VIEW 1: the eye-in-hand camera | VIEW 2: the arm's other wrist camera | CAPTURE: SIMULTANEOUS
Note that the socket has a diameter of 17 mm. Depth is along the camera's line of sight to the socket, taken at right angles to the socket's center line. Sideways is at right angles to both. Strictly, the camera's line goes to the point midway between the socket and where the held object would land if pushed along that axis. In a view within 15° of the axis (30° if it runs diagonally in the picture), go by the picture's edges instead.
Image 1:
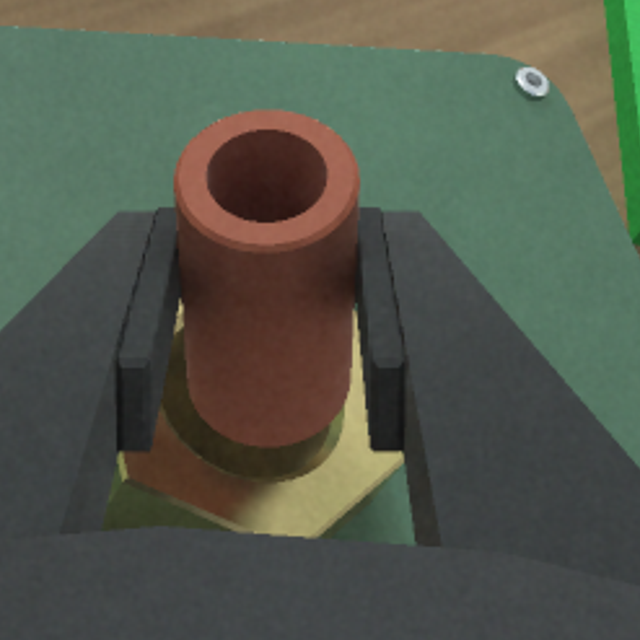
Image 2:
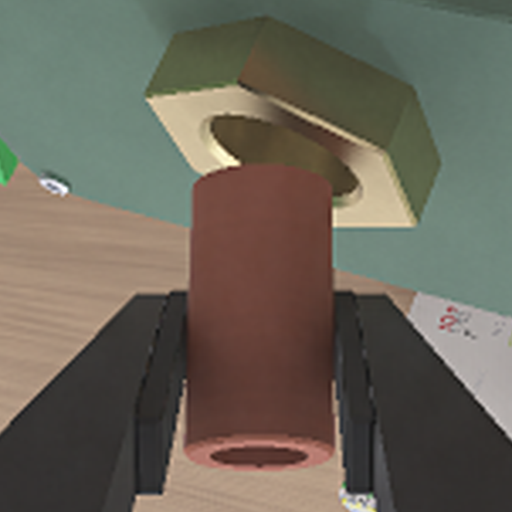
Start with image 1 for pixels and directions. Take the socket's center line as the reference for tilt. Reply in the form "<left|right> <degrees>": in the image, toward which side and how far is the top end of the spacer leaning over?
left 19
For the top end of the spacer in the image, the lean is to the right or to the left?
left
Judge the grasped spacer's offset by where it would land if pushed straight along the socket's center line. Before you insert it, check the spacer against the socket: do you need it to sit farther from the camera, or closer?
Farther
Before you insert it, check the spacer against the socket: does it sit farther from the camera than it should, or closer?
Closer
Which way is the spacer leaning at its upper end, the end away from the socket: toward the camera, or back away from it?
Toward the camera
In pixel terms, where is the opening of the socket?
[249, 388]
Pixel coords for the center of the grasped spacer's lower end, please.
[269, 374]
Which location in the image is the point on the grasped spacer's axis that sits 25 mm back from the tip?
[267, 195]
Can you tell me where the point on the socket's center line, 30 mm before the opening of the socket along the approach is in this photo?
[386, 192]
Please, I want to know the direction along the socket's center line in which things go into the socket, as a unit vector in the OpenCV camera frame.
[-0.40, 0.67, 0.63]
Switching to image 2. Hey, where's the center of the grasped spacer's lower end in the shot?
[262, 191]
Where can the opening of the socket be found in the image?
[280, 162]
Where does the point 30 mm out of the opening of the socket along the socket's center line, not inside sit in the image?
[162, 424]
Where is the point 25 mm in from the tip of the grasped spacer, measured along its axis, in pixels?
[259, 431]
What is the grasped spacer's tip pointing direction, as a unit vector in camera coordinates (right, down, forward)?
[-0.01, -0.90, 0.43]
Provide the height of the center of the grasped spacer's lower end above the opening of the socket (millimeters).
4.1 mm
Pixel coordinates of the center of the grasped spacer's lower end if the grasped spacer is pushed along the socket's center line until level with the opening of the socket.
[277, 157]
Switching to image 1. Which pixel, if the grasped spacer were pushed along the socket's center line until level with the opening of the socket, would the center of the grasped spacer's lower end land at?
[252, 398]
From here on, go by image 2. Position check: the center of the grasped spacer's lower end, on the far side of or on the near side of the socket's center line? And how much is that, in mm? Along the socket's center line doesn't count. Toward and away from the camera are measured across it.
Near side, 1.0 mm
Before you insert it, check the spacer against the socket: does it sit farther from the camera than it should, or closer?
Closer
